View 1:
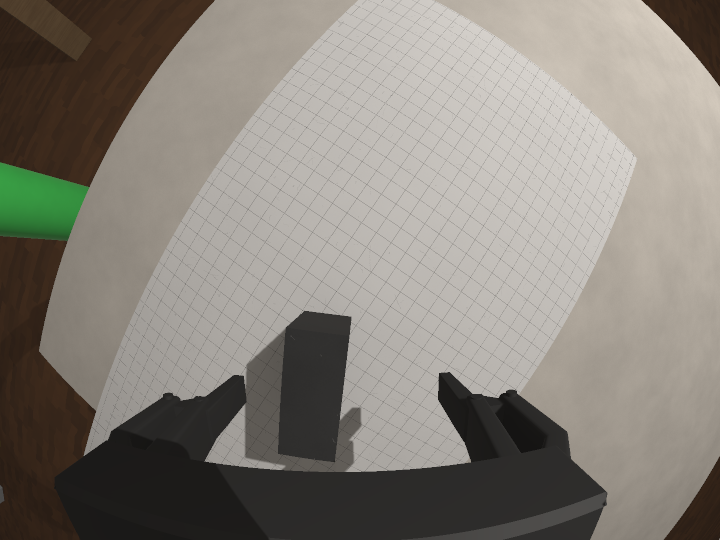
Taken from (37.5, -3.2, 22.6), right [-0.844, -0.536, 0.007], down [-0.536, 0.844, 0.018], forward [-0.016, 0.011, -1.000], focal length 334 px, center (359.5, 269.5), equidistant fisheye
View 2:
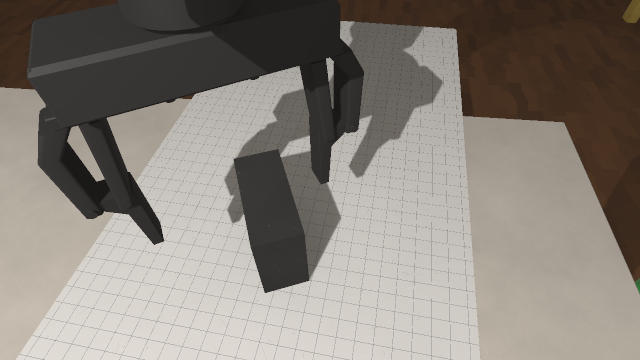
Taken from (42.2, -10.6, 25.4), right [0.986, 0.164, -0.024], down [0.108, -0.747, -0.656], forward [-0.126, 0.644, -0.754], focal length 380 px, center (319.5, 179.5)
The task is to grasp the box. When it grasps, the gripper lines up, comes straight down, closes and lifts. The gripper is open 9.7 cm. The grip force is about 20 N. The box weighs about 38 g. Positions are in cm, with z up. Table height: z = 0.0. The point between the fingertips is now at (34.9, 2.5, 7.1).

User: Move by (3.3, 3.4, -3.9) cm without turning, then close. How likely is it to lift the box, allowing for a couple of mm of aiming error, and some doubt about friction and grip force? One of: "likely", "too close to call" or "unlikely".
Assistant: too close to call
